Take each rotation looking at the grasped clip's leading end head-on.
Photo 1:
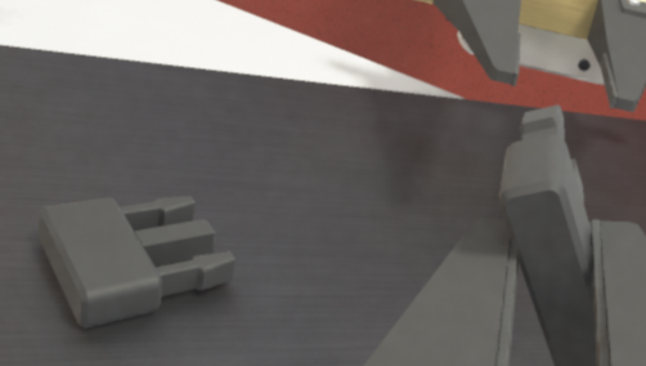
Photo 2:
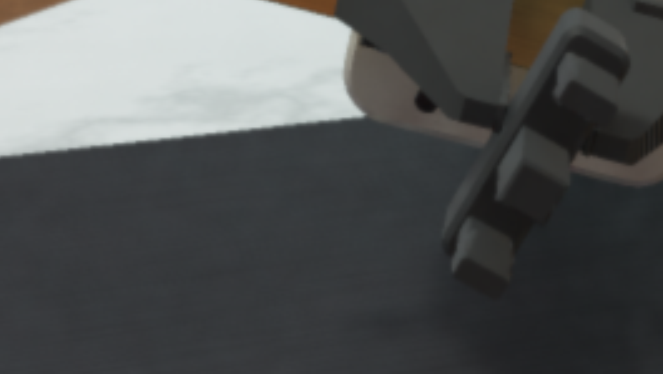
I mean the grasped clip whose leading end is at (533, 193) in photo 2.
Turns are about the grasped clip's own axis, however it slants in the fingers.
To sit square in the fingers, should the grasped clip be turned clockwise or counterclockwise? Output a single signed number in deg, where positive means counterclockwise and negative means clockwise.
16

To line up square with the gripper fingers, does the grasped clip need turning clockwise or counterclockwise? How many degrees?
16° counterclockwise
